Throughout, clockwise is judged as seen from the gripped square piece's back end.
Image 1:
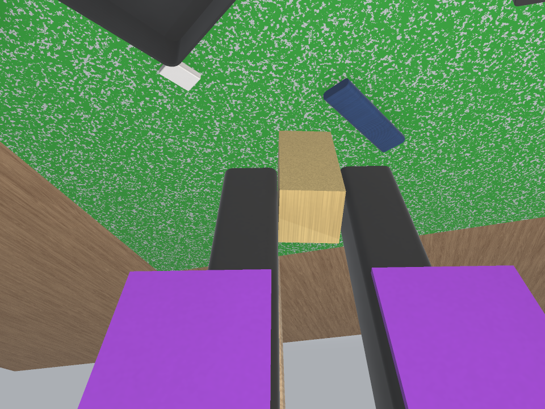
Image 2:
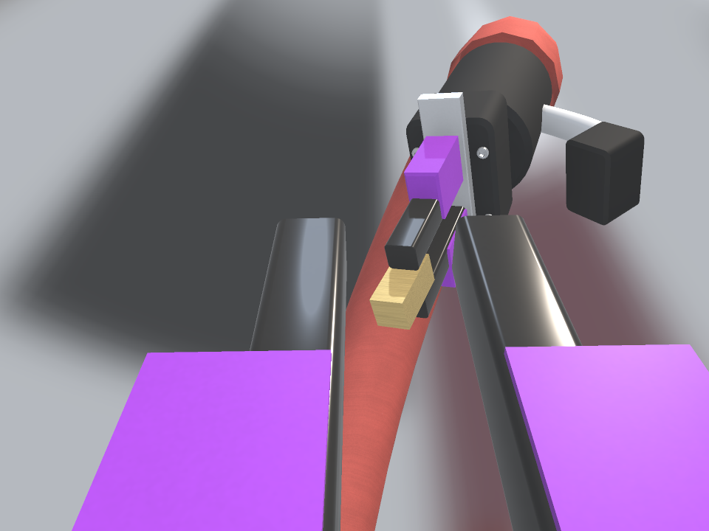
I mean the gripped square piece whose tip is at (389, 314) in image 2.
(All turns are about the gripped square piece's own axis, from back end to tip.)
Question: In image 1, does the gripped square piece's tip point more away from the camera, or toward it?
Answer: Away
